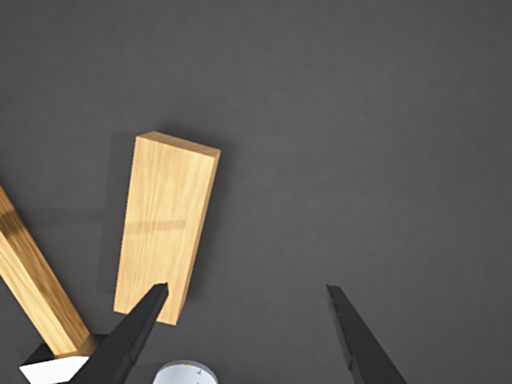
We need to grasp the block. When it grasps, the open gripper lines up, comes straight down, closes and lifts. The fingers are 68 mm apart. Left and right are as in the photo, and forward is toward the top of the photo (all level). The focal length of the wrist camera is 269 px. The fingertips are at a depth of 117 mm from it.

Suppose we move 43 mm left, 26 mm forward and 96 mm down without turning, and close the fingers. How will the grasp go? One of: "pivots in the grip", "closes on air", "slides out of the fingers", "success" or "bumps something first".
bumps something first

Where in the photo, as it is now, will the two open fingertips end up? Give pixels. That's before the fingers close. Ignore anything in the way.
[150, 173] and [242, 173]

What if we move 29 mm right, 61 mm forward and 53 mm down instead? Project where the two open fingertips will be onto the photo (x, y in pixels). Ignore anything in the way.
[241, 132] and [367, 131]

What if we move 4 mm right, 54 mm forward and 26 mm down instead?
[184, 154] and [332, 154]

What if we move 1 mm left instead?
[165, 287] and [322, 290]

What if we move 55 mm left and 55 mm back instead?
[72, 375] and [205, 378]

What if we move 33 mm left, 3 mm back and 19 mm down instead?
[118, 265] and [251, 267]

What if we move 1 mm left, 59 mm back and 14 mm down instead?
[186, 359] and [309, 362]

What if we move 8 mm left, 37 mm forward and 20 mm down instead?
[157, 192] and [305, 193]

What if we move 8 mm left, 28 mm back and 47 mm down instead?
[185, 275] and [293, 276]
